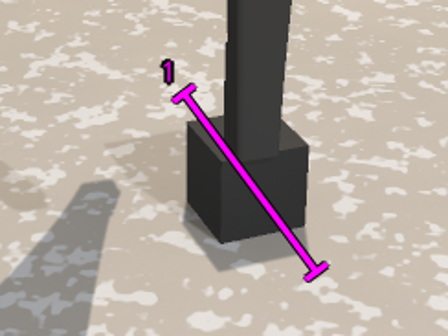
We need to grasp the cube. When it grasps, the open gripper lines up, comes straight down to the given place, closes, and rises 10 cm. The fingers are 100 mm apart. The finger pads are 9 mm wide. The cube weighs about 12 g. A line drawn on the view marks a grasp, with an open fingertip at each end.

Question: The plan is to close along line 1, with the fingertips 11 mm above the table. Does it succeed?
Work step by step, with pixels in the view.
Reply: Open fingertips: [184, 93] and [316, 271]
Way in: clear.
The fingers overlap it by 13 mm from their tips.
Width at the pads: 23 mm
Once gripped, the pads press on it head-on.
Weight: about 12 g
Center of mass: [245, 173], 0 mm horizontally from the middle of where it's gripped
The pads can hold that.
Answer: Yes.
